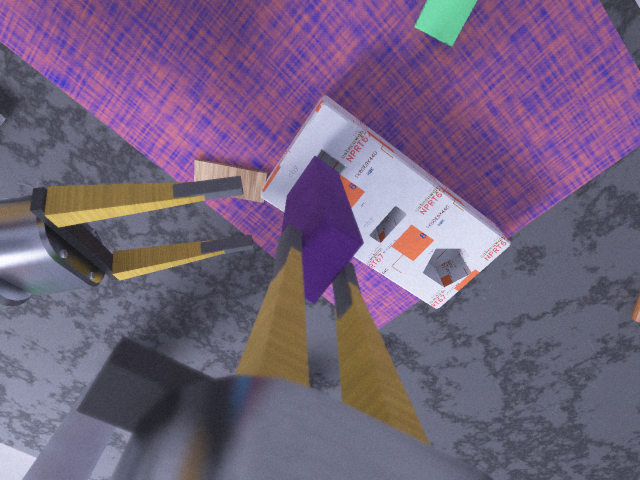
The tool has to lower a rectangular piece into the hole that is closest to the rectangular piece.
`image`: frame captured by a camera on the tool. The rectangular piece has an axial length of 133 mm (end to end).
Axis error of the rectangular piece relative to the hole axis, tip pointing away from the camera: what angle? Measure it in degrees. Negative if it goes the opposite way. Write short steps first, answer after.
Tip at (312, 183)
50 mm back along its center line: (313, 204)
If it were straight, that would be at (308, 210)
The difference has a component of 6.5 px nearer to the camera
At about 1.41 px/mm, that's 6.5 / 1.41 = 4.6 mm
Its back end leans asin(4.6 / 50) = 5° that way, so its tip points further from the camera
So: 5
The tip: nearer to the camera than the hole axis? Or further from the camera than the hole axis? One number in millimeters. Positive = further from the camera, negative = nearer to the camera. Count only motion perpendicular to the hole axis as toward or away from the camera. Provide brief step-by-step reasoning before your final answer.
Tip at (312, 183), hole at (319, 178)
Gap along the axis ≈ 8.1 mm
Pushed straight in, it lands at (312, 179)
Its miss has a component of 2.5 px further from the camera
Scale that way ≈ 1.21 px/mm
Offset = 2.5 / 1.21 = 2.1 mm
So: 2.1
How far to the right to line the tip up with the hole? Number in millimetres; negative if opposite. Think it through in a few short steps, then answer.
Tip at (312, 183), hole at (319, 178)
Gap along the axis ≈ 8.1 mm
Pushed straight in, it lands at (312, 179)
Its miss has a component of 6.5 px to the left
Scale that way ≈ 1.26 px/mm
Offset = 6.5 / 1.26 = 5.2 mm
So: 5.2
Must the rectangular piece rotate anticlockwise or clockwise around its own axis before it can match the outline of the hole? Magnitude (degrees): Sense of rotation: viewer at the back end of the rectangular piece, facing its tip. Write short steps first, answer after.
Across its tip, its midline runs from (301, 176) to (322, 190)
Matched to the hole, that would run from (301, 176) to (322, 190)
So it's rolled about 0°
So: 0 degrees
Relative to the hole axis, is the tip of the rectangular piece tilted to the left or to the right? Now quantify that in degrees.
3 degrees left
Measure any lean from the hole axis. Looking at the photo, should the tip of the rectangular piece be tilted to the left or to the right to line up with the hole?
To the right.
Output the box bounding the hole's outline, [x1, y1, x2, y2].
[294, 150, 345, 204]
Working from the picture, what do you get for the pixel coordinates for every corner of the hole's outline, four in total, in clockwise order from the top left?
(321, 150), (345, 167), (317, 204), (294, 188)
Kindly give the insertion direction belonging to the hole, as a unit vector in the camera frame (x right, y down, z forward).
[0.03, -0.49, 0.87]
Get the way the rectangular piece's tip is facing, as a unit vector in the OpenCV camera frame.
[-0.04, -0.41, 0.91]
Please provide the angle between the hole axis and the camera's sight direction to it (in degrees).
19
